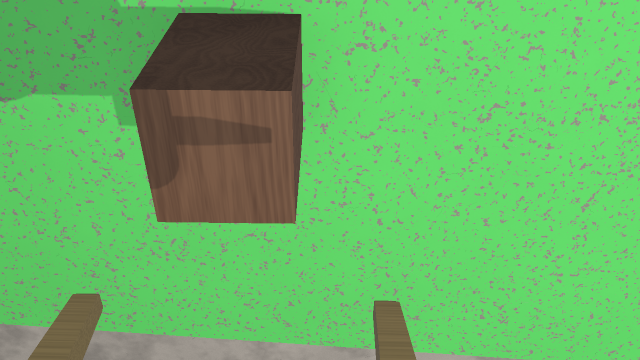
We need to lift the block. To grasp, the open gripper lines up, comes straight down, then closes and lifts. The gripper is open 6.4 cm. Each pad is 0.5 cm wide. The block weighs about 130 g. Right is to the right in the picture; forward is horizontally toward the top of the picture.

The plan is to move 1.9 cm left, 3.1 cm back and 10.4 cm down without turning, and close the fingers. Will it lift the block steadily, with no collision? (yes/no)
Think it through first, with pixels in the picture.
Open fingertips: (156, 163) and (309, 166)
Their height above the table: 4.3 cm
Way in: clear.
The fingers overlap it by 3.0 cm from their tips.
Width at the pads: 5.2 cm
Once gripped, the pads press on it head-on.
Weight: about 130 g
Center of mass: (233, 111), 2.2 cm horizontally from the middle of where it's gripped
The pads can hold that.
Answer: yes

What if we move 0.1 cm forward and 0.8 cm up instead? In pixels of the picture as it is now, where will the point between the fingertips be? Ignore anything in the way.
(232, 325)
